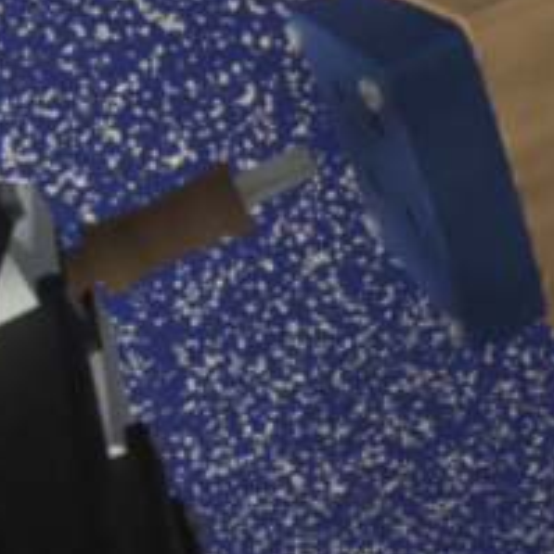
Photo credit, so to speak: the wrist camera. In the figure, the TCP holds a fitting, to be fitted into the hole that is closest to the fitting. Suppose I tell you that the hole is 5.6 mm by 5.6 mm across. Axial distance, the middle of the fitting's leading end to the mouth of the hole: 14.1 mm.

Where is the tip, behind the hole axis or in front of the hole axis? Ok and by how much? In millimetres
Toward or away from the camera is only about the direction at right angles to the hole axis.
Unclear from this view: somewhere between 10.0 mm in front and 1.0 mm behind. I'd look again from closer, or from another side.
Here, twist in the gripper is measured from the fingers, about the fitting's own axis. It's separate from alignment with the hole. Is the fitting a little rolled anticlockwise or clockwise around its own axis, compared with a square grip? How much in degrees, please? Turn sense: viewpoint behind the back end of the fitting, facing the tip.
Unclear from this view: probably between 3.0° anticlockwise and 46.0° anticlockwise. I'd look again from closer, or from another side.
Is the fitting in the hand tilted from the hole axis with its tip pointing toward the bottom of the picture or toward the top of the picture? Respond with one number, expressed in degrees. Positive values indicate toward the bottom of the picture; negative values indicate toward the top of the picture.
+0.3
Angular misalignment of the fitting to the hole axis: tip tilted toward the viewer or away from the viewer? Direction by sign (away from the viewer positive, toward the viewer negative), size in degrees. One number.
+5.6
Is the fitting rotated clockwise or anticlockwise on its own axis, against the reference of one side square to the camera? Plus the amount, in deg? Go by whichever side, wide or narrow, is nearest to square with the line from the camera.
Hard to tell from this view: somewhere between 40.0° clockwise and 3.0° anticlockwise. I'd look again from closer, or from another side.
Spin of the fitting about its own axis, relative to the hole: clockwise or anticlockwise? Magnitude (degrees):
Can't tell exactly from this view: probably between 4.0° clockwise and 40.0° anticlockwise. I'd look again from closer, or from another side.
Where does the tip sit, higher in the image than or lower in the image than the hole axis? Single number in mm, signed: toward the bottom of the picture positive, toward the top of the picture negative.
+0.6
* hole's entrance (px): [376, 121]
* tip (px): [309, 158]
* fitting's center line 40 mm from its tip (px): [88, 263]
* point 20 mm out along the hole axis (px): [273, 172]
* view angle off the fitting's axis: 77.7°
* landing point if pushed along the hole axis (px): [384, 121]
